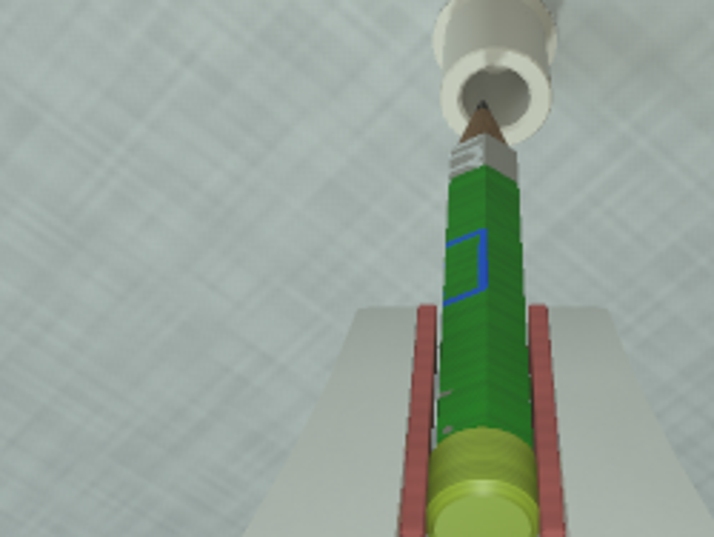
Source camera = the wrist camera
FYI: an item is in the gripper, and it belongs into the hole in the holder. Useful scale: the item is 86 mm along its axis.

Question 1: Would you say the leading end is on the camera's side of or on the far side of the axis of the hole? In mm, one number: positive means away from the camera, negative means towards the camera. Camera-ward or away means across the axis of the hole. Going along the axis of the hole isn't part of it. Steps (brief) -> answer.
Leading end at [482, 103], hole at [496, 99]
Gap along the axis ≈ 5.8 mm
Pushed straight in, it lands at [482, 87]
Its miss has a component of 12.4 px towards the camera
Scale that way ≈ 5.49 px/mm
Offset = 12.4 / 5.49 = 2.3 mm
So: -2.3
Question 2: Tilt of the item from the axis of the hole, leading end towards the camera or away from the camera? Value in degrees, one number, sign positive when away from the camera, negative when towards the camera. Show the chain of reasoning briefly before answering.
Leading end at [482, 103]
50 mm back along its center line: [482, 293]
If it were straight, that would be at [482, 293]
The difference has a component of 0.0 px towards the camera
At about 6.78 px/mm, that's 0.0 / 6.78 = 0.0 mm
Its back end leans asin(0.0 / 50) = 0° that way
So: 0
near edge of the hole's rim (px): [495, 68]
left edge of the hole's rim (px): [461, 100]
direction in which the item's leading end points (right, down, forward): [0.00, -0.48, 0.88]
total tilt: 0°
